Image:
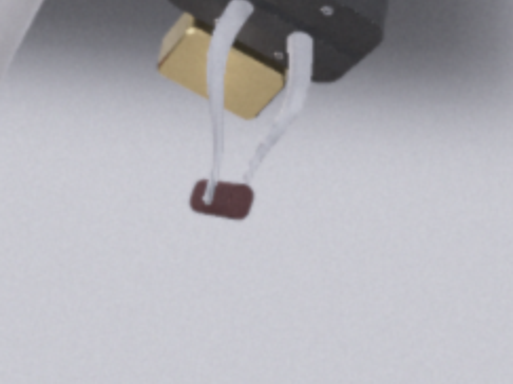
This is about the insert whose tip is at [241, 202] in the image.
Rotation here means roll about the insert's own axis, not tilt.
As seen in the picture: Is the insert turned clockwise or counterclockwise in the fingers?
Counterclockwise
